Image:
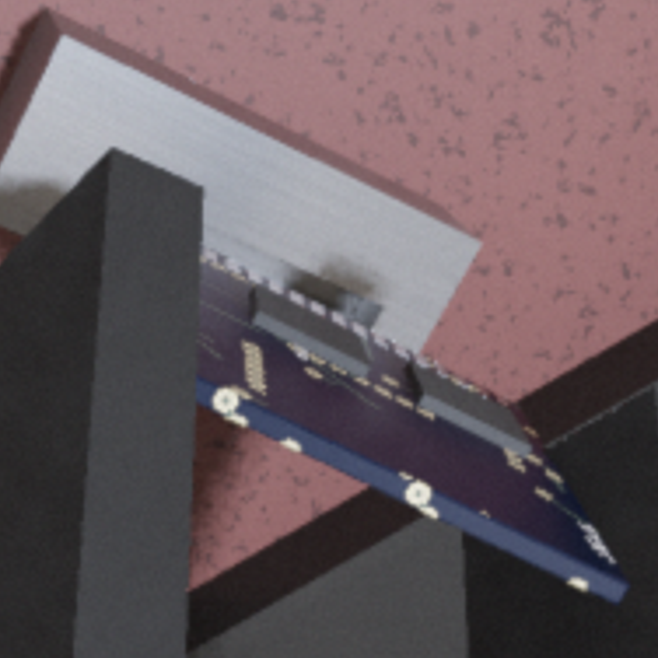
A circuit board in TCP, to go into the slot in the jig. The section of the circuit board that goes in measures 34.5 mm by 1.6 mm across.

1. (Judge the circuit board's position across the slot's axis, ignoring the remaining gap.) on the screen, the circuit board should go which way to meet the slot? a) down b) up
a

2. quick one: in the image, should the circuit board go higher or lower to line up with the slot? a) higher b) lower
b

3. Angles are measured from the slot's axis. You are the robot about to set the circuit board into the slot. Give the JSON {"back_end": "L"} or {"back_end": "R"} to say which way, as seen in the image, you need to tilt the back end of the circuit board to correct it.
{"back_end": "R"}

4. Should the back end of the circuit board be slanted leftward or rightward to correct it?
It should be slanted rightward.

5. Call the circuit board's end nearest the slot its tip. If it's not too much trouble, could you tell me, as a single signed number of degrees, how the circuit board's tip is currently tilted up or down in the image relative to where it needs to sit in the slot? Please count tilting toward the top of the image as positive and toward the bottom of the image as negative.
-8°

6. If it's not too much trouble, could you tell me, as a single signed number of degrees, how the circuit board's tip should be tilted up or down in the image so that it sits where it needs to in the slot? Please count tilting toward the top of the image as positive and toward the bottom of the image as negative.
+8°

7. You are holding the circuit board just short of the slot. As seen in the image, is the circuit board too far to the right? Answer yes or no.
Yes
